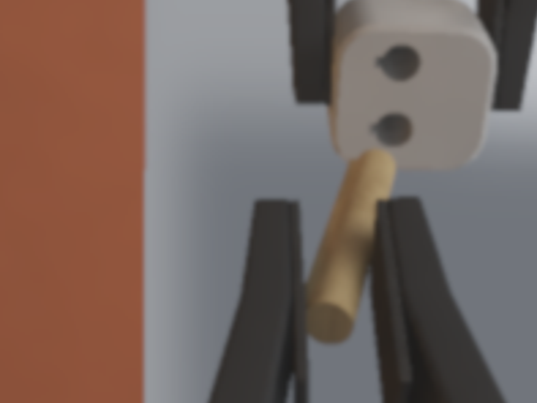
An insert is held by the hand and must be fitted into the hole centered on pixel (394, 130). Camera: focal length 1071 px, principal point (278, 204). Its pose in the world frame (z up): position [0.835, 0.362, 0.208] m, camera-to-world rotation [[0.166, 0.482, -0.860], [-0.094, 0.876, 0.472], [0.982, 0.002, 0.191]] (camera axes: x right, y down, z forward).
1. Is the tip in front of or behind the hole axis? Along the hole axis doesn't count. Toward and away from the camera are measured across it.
in front

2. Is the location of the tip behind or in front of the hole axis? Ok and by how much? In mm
5.0 mm in front

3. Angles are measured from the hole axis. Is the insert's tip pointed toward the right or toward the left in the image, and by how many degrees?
Toward the right, 13°

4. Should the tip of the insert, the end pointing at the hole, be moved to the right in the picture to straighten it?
No

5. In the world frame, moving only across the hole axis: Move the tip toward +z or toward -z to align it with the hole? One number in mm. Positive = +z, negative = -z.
6.3

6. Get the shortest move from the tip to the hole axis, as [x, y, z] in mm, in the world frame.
[1.0, 3.0, 6.3]

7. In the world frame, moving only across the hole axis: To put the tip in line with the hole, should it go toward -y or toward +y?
+y

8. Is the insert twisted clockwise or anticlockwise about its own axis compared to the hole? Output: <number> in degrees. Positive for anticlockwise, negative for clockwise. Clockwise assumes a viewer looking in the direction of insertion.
-2

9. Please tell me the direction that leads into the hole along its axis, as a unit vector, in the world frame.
[-0.99, 0.00, 0.15]

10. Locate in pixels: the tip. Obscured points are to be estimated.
(375, 166)

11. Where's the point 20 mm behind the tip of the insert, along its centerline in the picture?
(359, 221)

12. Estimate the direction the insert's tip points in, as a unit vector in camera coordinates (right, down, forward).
[0.21, -0.47, 0.85]

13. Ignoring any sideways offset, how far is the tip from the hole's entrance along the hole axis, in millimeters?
23.8 mm

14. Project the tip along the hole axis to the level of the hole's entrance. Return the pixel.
(364, 113)

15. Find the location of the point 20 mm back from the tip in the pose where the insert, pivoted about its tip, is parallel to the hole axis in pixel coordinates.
(387, 221)
